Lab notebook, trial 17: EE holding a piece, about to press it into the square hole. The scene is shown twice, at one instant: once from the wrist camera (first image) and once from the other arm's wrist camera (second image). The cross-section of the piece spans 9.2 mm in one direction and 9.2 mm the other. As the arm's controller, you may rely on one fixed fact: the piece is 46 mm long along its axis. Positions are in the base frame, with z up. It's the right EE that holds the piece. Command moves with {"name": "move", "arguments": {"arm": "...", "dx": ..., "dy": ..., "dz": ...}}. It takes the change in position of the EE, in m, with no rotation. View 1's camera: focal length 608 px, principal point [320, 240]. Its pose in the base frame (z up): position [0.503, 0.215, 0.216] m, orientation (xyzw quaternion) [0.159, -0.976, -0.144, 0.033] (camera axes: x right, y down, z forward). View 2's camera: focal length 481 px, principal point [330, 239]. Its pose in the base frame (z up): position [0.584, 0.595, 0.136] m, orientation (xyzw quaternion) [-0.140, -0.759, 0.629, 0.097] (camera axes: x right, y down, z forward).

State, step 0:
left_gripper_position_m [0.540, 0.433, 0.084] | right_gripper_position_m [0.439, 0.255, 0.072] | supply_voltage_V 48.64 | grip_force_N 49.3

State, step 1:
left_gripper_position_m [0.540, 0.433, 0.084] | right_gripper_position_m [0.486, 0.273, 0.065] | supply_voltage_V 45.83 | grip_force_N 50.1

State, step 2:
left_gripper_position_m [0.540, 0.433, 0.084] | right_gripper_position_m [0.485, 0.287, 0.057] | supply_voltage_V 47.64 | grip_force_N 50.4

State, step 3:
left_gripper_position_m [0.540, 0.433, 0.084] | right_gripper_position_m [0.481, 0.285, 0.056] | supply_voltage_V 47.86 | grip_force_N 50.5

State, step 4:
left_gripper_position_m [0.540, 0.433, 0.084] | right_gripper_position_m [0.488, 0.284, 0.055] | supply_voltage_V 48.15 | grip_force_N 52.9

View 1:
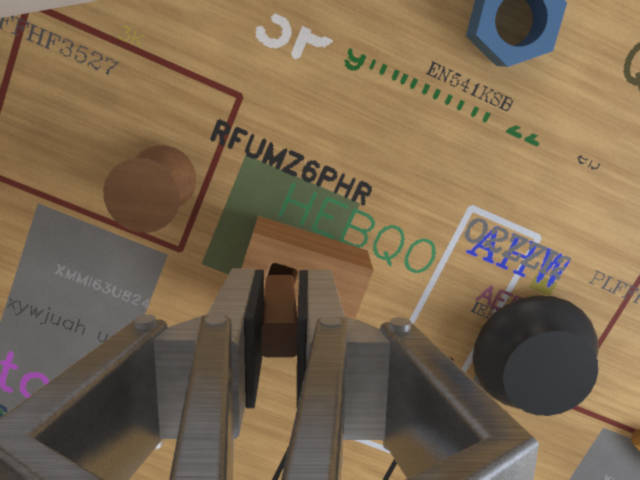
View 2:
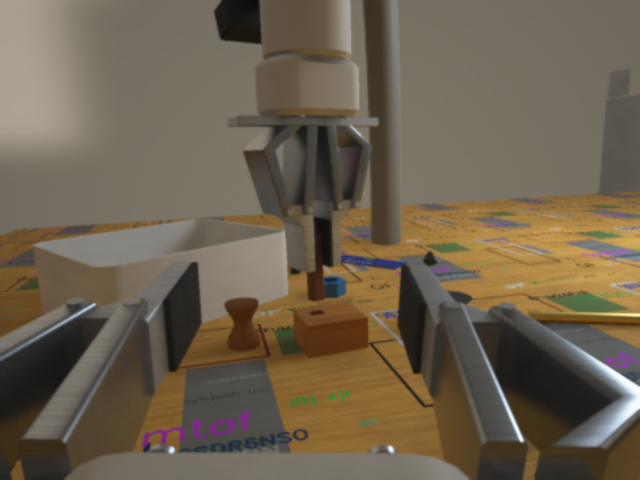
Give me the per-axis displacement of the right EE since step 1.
[0.002, 0.011, -0.010]
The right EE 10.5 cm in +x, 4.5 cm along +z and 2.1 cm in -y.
{"name": "move", "arguments": {"arm": "right", "dx": 0.105, "dy": -0.021, "dz": 0.045}}
